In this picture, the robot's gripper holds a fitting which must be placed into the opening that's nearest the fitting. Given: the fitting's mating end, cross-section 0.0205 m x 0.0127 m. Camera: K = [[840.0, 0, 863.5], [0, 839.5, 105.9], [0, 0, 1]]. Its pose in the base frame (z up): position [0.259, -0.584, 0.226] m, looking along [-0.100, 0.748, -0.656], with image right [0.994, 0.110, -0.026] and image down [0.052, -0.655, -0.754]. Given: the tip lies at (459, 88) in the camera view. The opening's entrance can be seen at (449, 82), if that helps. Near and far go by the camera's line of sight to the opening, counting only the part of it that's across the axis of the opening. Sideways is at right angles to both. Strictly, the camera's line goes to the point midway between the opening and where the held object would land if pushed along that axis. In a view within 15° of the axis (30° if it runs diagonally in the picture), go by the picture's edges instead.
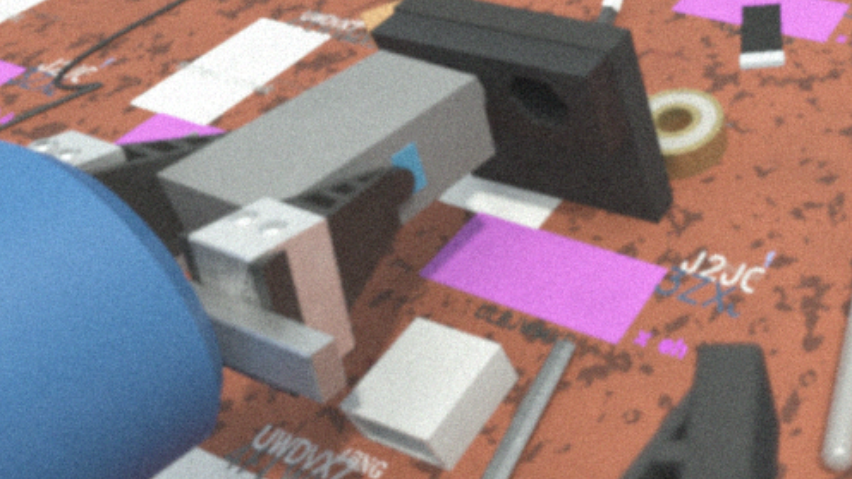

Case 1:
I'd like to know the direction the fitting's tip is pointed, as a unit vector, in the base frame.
[0.25, 0.96, -0.14]

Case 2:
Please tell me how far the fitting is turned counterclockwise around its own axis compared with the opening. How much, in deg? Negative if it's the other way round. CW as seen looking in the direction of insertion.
-1.2

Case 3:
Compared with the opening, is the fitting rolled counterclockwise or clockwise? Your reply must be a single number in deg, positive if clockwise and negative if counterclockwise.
1.2

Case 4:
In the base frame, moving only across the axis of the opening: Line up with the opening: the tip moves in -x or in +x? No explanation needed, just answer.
-x

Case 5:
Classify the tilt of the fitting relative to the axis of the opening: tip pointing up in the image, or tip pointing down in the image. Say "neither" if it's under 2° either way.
Down

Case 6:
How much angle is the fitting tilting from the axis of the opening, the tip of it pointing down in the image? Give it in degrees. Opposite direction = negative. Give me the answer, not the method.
7.9

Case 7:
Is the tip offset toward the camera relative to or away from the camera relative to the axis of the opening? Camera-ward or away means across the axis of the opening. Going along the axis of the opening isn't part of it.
Toward

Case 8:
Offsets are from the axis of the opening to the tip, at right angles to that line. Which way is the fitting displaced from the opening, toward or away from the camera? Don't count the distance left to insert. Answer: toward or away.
toward

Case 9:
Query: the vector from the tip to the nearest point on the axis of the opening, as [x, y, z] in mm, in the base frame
[-4.9, 1.1, -0.1]

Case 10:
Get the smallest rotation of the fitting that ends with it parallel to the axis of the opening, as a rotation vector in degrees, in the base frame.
[8, -2, 3]

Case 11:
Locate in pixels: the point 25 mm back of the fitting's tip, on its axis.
(395, 130)

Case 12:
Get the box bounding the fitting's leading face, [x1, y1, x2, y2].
[433, 67, 486, 108]

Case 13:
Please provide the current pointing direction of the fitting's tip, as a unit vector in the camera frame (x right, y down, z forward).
[0.36, -0.50, 0.78]

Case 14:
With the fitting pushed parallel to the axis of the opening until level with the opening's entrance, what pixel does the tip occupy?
(462, 85)

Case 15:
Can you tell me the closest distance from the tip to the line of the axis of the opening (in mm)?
5.1 mm

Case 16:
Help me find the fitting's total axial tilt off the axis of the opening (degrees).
8.7°
